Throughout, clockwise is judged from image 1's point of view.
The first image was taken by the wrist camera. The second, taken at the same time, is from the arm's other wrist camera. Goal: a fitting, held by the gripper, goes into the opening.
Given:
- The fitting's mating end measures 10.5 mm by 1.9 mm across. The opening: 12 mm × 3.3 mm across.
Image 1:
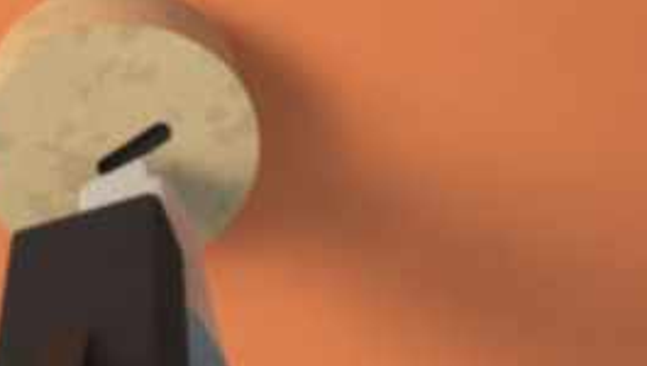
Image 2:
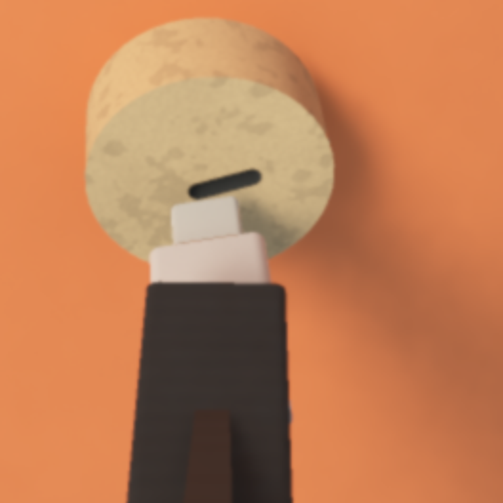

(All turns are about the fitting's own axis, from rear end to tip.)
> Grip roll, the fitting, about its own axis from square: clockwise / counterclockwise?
Counterclockwise
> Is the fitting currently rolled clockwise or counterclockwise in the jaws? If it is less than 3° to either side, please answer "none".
Counterclockwise
